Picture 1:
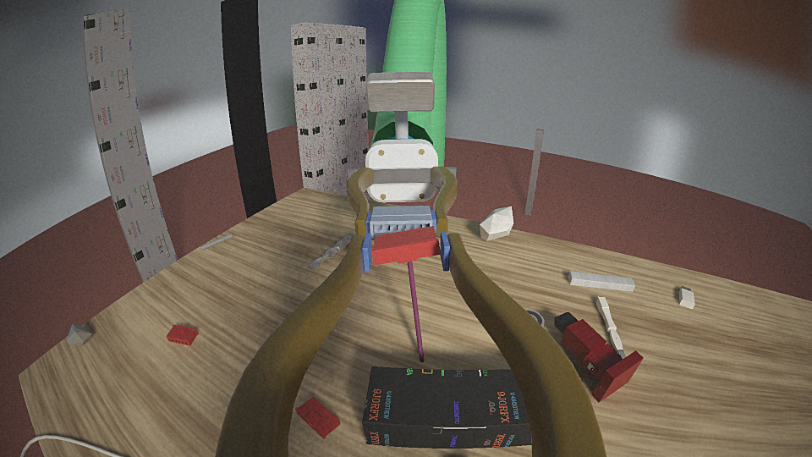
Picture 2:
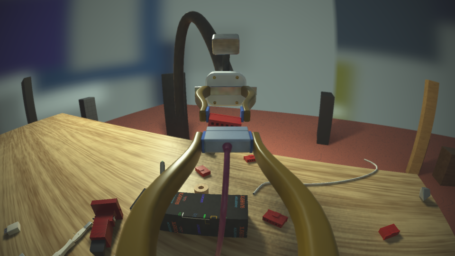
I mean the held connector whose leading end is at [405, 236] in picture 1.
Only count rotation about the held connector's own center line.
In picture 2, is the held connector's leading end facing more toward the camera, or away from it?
toward
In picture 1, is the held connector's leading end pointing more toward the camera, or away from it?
away
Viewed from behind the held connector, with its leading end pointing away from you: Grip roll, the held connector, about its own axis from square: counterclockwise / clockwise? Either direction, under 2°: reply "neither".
counterclockwise
